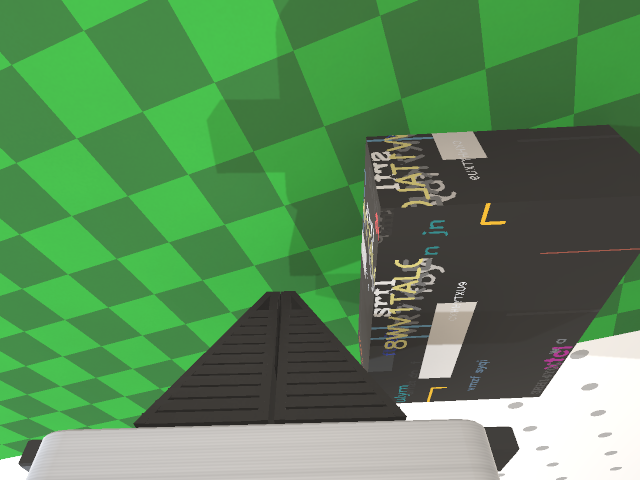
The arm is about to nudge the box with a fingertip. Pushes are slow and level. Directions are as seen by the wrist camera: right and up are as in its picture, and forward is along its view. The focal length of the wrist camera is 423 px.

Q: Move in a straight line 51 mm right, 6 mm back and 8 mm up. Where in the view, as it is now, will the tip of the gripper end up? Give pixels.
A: (441, 279)

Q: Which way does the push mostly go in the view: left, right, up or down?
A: right

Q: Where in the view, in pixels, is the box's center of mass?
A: (466, 288)

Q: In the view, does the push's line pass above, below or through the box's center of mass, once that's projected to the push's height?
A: Through it

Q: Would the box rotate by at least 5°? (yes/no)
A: no
